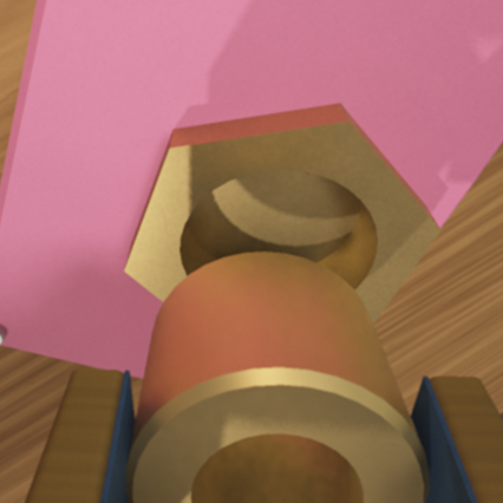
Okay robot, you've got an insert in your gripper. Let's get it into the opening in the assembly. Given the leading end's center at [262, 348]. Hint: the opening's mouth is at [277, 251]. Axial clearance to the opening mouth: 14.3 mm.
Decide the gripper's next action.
Tilt the insert's back end 9.7° away from the camera, pivoting on its leading end. Move the insert 4.4 mm right and 5.4 mm towards the camera. Then push it straight in.
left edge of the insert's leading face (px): [152, 358]
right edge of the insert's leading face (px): [374, 339]
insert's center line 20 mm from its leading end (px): [275, 490]
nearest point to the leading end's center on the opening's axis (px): [288, 322]
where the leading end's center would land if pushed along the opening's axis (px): [256, 275]
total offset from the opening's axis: 7.0 mm
